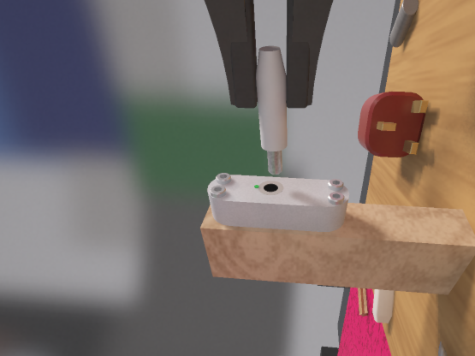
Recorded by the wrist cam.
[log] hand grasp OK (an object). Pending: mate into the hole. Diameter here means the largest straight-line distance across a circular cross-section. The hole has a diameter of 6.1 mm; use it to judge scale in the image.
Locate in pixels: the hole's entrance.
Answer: (270, 187)
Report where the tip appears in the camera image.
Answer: (275, 172)
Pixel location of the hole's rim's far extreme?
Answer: (270, 183)
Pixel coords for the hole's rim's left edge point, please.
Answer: (263, 187)
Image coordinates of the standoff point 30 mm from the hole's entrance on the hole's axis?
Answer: (268, 110)
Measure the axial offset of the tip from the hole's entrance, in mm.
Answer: 6.4 mm
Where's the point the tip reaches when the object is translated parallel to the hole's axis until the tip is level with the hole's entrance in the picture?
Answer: (275, 186)
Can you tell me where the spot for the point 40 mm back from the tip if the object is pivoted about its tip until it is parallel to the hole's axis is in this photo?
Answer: (273, 50)
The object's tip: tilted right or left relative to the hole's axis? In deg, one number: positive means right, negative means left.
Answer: 2
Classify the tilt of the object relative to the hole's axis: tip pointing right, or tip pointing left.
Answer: right
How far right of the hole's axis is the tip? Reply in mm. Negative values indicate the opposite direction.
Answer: 2.0
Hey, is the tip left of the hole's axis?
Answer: no
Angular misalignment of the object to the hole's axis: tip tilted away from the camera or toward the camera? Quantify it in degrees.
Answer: 0 deg
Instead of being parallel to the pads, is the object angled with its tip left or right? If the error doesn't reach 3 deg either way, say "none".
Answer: none
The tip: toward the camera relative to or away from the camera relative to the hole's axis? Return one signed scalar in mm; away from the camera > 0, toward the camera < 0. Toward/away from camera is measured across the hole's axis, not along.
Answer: 1.0
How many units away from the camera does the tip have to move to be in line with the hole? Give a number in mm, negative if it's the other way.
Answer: -1.0
